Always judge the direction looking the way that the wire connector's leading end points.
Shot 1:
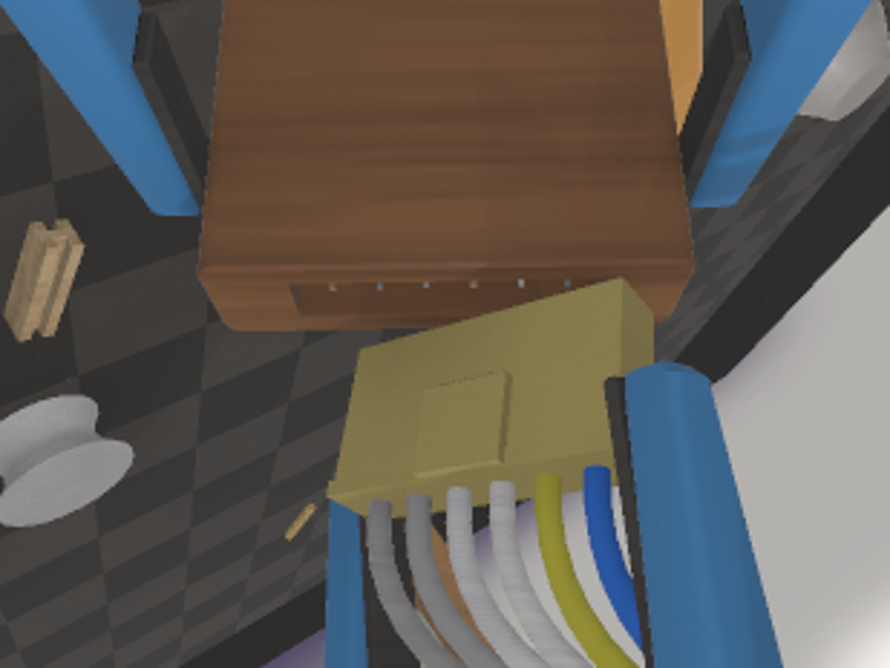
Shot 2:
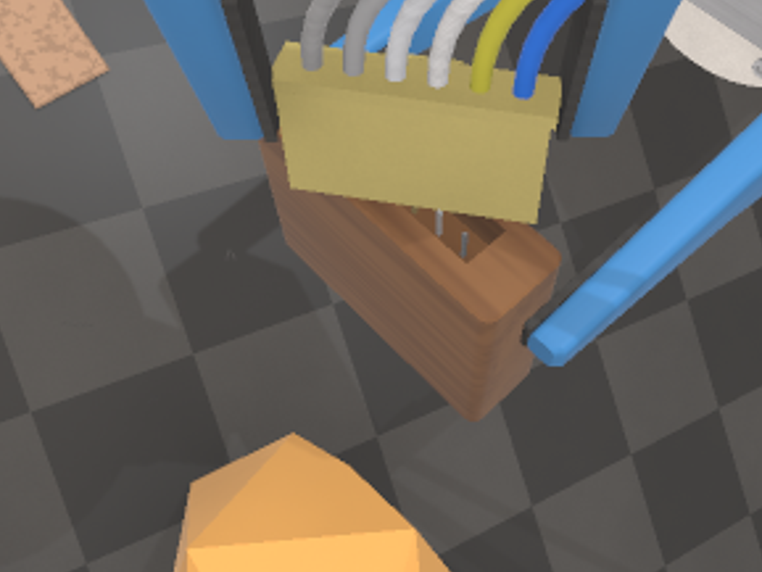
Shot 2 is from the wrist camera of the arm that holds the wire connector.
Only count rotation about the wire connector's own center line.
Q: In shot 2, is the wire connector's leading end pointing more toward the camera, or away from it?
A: Away

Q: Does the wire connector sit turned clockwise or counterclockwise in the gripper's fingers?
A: Clockwise

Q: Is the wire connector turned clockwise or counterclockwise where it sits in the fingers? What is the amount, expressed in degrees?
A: Clockwise, 12 degrees
